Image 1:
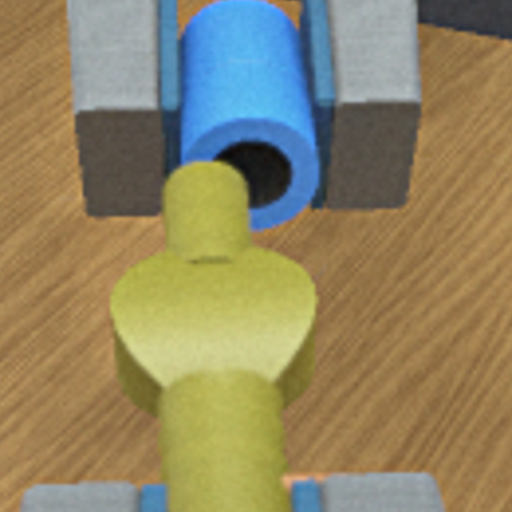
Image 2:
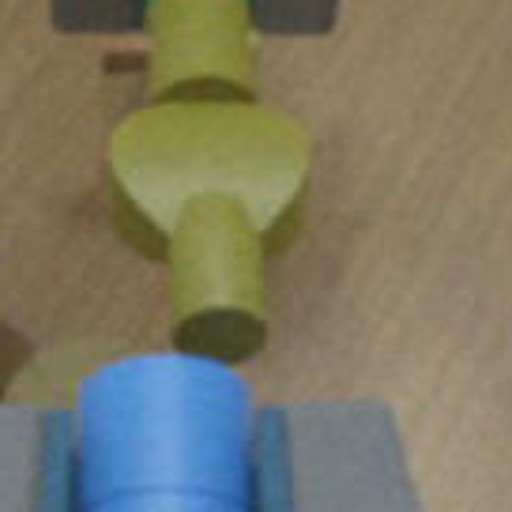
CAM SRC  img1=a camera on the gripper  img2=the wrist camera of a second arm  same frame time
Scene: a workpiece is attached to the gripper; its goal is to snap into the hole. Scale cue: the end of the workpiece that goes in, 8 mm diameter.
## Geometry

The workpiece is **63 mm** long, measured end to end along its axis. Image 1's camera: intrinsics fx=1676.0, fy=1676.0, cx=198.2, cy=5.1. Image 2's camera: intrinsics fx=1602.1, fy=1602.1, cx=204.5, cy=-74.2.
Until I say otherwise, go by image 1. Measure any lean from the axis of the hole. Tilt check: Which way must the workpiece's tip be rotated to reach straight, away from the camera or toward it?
The tip must be rotated 10° away from the camera.
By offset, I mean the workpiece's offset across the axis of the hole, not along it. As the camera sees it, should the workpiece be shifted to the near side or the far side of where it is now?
the far side
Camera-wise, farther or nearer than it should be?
Nearer
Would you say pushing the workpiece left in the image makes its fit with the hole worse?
Yes
